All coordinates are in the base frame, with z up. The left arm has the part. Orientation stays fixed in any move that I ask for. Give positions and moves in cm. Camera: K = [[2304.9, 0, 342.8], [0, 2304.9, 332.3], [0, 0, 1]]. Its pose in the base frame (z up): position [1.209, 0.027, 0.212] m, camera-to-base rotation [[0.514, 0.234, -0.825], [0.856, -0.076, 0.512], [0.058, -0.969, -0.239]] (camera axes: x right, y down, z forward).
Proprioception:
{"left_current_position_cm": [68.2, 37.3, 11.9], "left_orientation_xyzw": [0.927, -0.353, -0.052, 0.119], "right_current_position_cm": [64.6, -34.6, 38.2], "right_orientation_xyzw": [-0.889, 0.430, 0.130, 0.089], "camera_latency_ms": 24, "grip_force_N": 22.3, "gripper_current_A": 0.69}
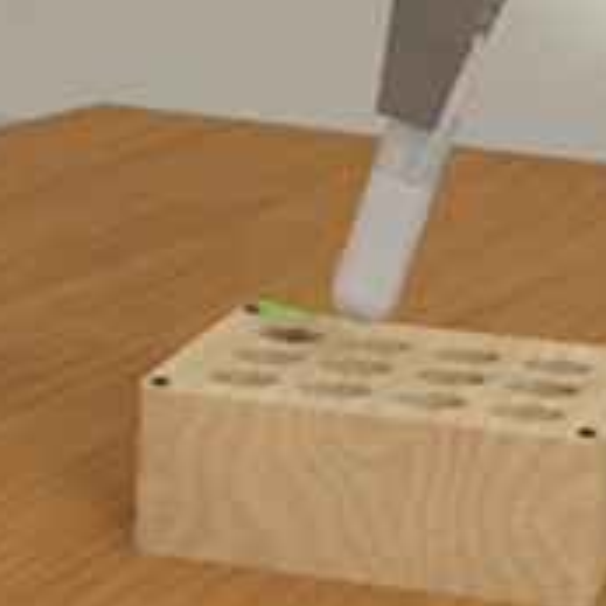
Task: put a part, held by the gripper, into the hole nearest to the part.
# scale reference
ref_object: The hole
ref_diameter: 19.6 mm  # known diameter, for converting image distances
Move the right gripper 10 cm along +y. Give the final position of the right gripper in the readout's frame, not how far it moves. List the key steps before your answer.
Now at [64.6, -34.6, 38.2]
Move by [0.0, 10.0, 0.0]
x: 64.6 + 0.0 = 64.6
y: -34.6 + 10.0 = -24.6
z: 38.2 + 0.0 = 38.2
=> [64.6, -24.6, 38.2]
